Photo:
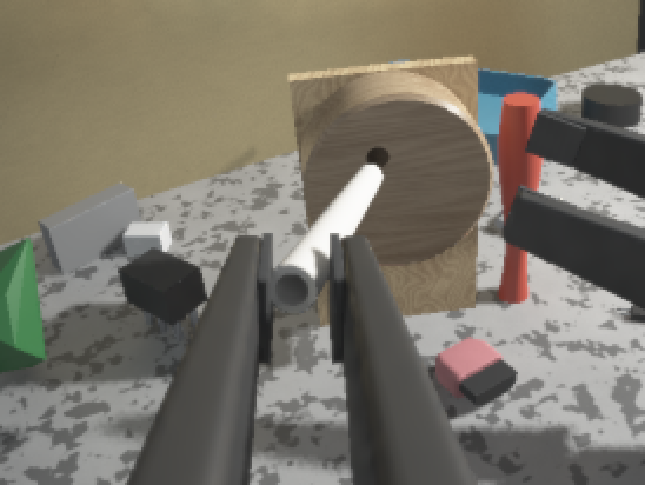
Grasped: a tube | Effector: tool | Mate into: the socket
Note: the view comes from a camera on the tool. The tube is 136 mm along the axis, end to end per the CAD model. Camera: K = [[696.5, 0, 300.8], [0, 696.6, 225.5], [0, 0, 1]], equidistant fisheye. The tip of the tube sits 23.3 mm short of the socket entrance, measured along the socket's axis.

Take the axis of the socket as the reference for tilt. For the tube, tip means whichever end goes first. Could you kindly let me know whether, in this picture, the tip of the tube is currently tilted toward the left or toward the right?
The tip is tilted toward the right.

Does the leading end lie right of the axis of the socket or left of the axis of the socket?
Left

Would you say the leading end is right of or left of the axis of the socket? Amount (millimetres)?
4.8 mm left

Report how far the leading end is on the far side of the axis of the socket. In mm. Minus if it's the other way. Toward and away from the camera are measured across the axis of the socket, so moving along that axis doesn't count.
-4.9

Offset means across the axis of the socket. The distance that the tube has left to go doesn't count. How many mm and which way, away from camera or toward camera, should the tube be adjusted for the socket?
4.9 mm away from the camera.

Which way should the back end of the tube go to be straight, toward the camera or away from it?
Away from the camera, by 21.1°.

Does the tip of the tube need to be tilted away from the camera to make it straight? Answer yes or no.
no

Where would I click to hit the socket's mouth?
(377, 157)

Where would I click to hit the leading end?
(369, 176)

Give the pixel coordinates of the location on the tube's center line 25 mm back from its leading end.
(362, 187)

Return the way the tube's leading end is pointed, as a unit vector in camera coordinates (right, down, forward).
[0.19, -0.21, 0.96]

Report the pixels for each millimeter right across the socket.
2.6

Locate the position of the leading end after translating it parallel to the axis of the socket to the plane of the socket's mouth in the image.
(362, 150)
